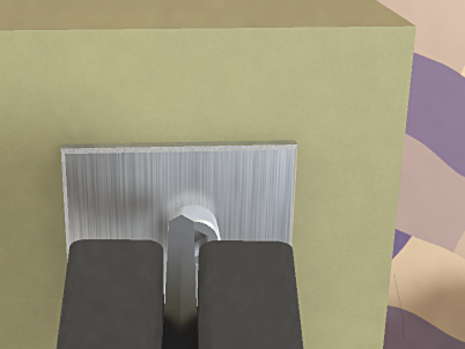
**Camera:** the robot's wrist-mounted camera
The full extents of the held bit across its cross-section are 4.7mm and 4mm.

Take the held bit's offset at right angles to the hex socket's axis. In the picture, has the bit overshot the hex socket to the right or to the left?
It has overshot to the left.
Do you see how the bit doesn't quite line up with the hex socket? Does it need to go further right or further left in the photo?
It needs to go further right.
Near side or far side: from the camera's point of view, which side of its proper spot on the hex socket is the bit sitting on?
Near side
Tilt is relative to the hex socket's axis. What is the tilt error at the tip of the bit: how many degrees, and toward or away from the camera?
6° away from the camera
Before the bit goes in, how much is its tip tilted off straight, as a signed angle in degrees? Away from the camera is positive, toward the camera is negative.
+6°
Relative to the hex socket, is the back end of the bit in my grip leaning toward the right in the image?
No
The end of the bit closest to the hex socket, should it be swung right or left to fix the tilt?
It should be swung left.
